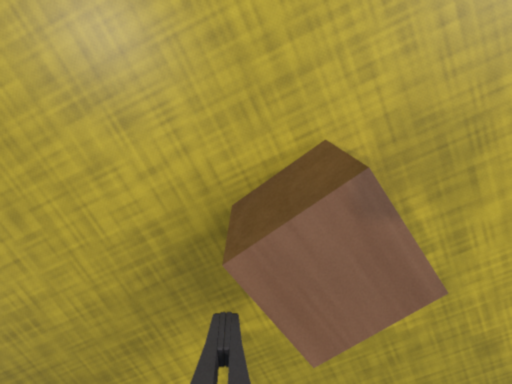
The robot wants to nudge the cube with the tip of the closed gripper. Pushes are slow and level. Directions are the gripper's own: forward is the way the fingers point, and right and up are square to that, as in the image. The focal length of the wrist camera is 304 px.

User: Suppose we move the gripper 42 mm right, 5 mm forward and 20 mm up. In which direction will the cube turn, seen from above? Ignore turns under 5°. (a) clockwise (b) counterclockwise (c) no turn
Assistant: b

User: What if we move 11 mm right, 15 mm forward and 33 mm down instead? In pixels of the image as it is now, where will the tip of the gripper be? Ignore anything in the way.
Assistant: (252, 332)

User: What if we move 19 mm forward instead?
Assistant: (229, 284)

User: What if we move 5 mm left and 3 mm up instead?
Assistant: (214, 316)

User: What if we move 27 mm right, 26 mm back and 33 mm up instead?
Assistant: (311, 332)
